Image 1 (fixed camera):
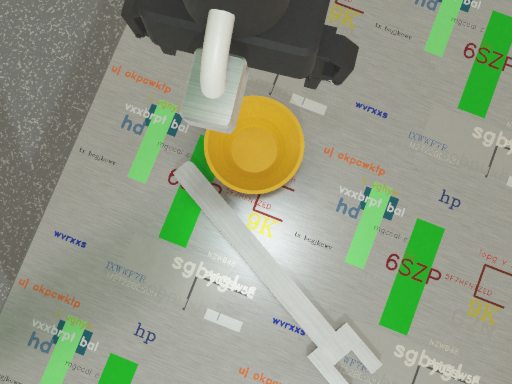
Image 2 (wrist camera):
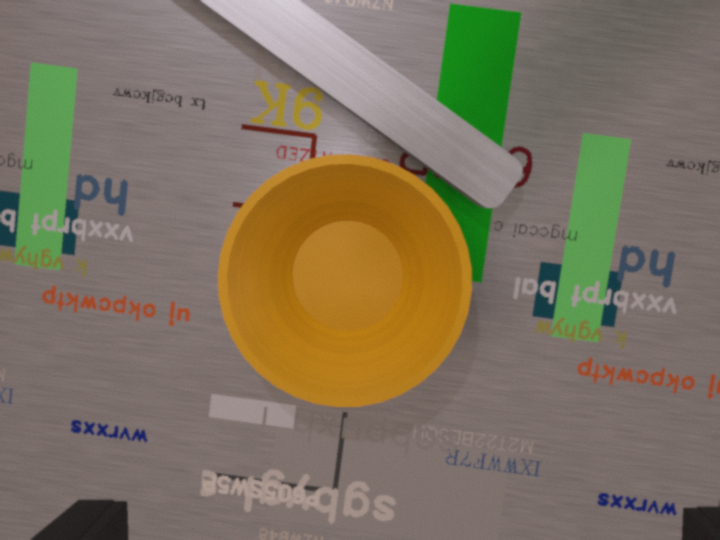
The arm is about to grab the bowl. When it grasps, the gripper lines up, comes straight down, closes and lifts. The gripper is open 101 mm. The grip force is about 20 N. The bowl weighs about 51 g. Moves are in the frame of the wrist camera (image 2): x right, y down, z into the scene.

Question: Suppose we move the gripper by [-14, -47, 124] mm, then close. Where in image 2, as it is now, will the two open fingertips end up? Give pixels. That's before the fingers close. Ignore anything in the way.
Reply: [205, 277] and [482, 278]

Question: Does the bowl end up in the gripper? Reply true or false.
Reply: false

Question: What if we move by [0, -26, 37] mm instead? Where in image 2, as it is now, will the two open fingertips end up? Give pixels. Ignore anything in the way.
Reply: [181, 369] and [606, 372]
